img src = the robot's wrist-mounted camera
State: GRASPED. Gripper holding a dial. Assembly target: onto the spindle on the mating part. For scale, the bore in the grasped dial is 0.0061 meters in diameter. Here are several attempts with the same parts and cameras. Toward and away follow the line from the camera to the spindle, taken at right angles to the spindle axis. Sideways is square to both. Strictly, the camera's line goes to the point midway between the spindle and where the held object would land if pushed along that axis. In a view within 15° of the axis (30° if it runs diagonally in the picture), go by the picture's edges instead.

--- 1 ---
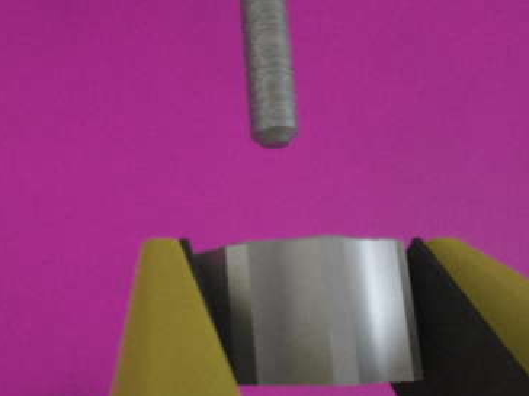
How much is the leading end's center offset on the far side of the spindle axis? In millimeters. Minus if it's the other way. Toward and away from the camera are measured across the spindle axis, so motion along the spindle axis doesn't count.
0.1

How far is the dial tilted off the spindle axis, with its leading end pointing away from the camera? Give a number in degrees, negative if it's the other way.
0.0
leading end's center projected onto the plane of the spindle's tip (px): [275, 145]

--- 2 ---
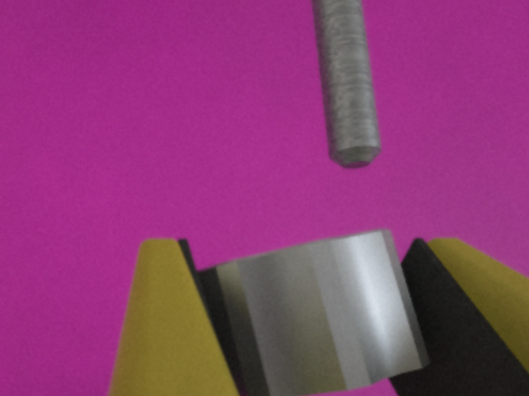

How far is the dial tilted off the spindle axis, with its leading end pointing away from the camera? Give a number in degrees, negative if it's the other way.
-5.9
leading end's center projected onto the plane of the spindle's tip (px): [266, 172]

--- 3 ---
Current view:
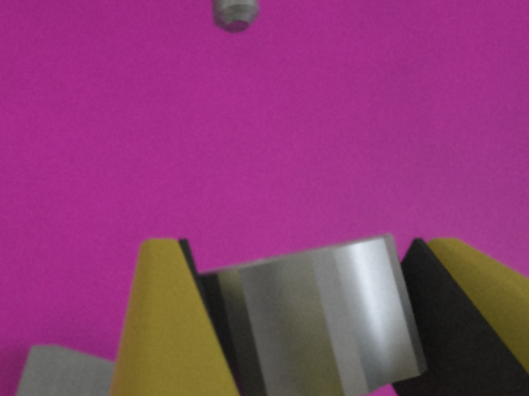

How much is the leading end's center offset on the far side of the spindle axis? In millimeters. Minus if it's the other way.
0.7

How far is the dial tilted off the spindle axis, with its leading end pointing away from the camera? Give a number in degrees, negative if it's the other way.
-8.1
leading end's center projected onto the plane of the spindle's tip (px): [250, 27]

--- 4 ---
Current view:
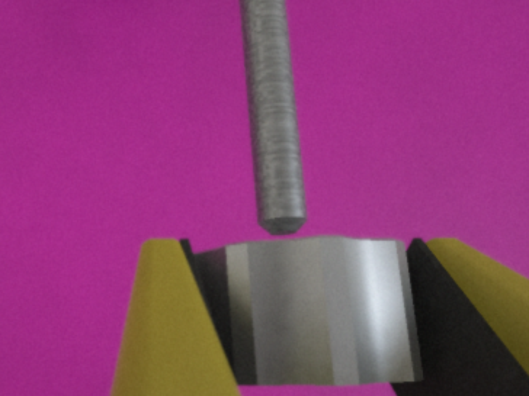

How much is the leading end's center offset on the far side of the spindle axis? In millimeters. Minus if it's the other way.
0.0

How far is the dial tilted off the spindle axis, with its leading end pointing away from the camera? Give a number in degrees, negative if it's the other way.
0.0
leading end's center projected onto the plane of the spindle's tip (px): [283, 233]

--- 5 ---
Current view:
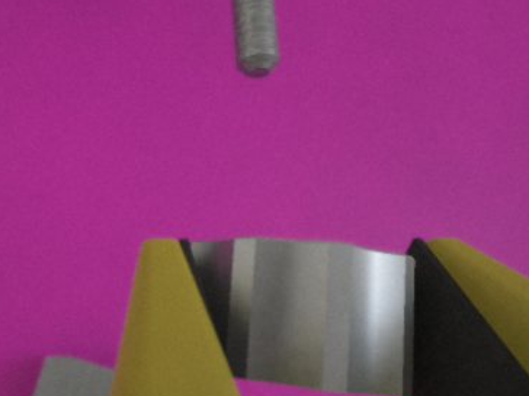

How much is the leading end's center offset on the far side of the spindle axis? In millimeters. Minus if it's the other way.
-4.9

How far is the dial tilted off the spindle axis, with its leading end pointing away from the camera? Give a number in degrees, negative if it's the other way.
0.0
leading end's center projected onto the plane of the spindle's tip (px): [274, 53]

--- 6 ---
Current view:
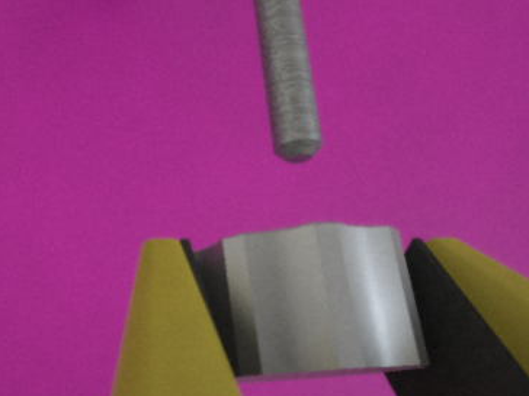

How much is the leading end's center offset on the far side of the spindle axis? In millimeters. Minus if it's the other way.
0.6

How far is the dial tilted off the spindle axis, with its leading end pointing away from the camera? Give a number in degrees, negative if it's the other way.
1.8
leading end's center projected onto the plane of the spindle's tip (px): [270, 165]

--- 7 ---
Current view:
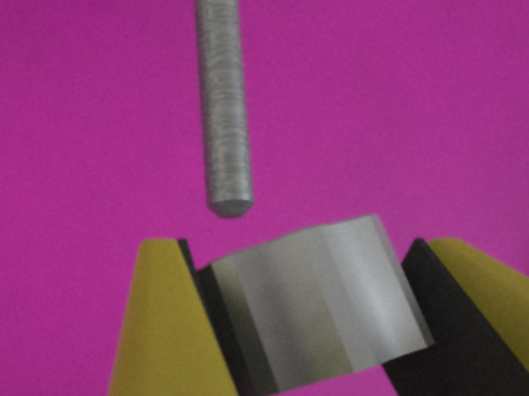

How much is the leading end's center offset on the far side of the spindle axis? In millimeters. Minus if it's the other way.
-0.1

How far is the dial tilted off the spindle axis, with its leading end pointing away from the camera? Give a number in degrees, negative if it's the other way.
0.0
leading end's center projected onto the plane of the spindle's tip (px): [265, 213]

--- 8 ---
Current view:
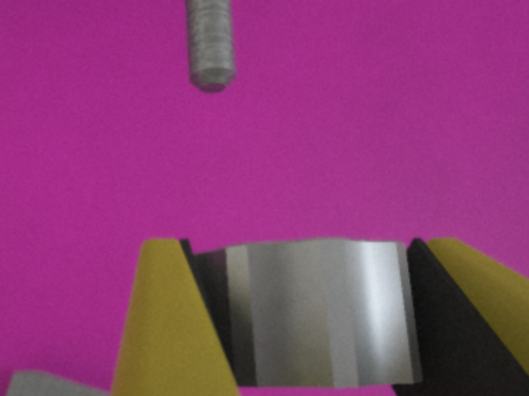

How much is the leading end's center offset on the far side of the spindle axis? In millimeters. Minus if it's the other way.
2.6

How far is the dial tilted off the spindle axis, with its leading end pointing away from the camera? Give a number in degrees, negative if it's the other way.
0.0
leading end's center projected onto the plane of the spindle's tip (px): [271, 89]
